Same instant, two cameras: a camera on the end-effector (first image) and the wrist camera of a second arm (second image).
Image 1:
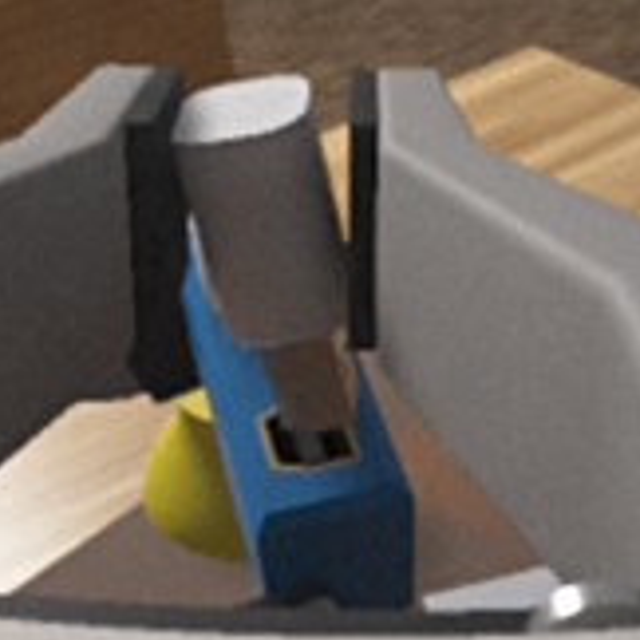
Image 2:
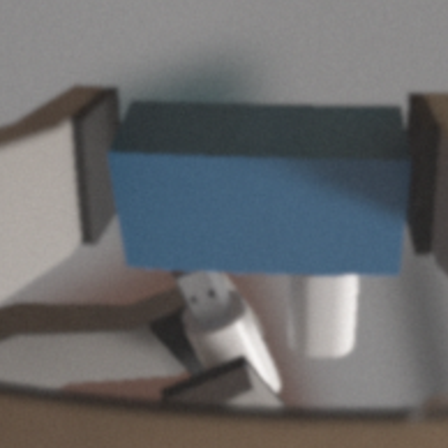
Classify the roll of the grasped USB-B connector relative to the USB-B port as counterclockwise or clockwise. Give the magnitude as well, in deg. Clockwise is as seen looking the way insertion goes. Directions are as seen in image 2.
Clockwise, 16 deg

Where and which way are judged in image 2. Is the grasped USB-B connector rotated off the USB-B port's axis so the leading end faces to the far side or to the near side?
Far side

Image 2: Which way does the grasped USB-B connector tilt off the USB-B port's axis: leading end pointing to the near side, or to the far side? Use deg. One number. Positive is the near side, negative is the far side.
-9

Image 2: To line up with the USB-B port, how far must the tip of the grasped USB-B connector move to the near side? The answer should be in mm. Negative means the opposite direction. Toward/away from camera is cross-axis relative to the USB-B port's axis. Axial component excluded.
1.8

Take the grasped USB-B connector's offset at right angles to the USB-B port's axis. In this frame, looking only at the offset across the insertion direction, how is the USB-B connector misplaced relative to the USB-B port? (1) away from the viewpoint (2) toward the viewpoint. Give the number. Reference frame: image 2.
1

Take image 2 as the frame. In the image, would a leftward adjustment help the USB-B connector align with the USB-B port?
No

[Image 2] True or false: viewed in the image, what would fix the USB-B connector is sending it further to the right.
True
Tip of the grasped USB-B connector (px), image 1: [321, 408]
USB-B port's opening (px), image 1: [306, 433]
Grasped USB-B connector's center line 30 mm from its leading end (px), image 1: [248, 144]
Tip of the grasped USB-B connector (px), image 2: [189, 262]
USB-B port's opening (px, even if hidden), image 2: [192, 246]
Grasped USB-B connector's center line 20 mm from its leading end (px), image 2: [226, 340]
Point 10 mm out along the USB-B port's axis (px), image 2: [196, 287]
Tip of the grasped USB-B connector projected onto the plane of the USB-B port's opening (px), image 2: [187, 241]
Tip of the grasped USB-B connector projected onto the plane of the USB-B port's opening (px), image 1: [324, 438]

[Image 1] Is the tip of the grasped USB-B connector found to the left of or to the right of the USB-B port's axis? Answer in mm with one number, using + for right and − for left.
1.7

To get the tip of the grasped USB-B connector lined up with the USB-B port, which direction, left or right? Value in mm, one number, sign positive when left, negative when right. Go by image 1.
1.7
